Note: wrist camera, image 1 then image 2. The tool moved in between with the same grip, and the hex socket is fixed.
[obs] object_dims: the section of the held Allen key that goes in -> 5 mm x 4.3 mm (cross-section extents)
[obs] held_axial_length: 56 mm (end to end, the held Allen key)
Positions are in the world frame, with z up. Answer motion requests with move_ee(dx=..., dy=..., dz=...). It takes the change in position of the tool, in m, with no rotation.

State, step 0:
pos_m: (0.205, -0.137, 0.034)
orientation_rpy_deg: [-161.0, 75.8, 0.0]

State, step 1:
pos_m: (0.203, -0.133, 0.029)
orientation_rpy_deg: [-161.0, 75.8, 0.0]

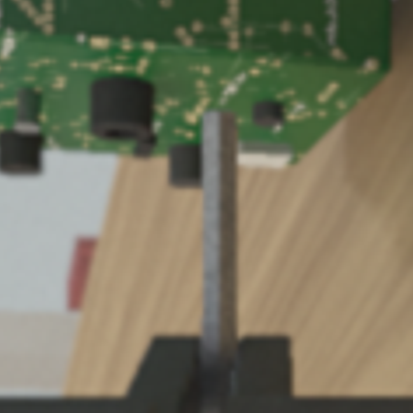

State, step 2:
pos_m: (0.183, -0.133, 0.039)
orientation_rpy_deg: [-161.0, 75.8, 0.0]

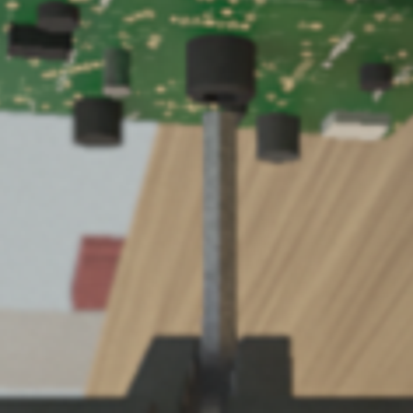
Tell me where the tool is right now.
(0.183, -0.133, 0.039)

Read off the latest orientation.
[-161.0, 75.8, 0.0]

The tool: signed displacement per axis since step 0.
(-0.022, 0.004, 0.005)
